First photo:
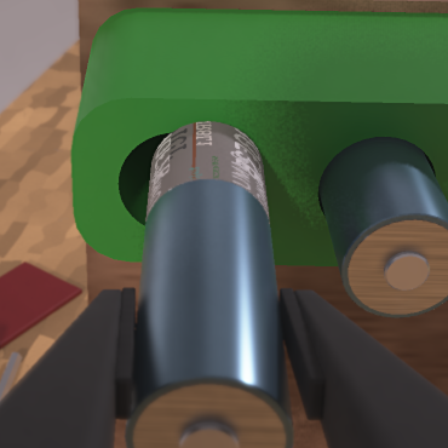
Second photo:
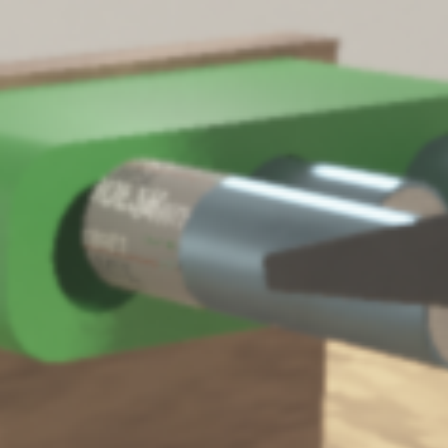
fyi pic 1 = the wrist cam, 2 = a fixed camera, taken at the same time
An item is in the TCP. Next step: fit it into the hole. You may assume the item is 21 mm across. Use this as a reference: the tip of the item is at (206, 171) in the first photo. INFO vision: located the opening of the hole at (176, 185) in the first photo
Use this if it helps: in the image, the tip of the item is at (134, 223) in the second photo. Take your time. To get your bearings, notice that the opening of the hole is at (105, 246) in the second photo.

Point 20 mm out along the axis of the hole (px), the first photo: (176, 242)
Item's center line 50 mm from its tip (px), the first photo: (208, 340)
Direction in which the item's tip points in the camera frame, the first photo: [0.05, -0.55, 0.83]
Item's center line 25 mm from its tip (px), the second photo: (246, 249)
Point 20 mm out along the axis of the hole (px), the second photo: (195, 267)
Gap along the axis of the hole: 0.4 mm
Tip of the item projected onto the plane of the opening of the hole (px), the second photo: (132, 222)
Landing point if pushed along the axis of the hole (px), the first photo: (206, 170)
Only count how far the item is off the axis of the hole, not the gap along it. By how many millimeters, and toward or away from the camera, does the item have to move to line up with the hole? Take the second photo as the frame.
4.5 mm toward the camera.
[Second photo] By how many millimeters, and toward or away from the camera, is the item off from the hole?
4.5 mm away from the camera.
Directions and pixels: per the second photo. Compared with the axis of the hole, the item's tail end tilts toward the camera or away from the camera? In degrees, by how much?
Toward, 1°
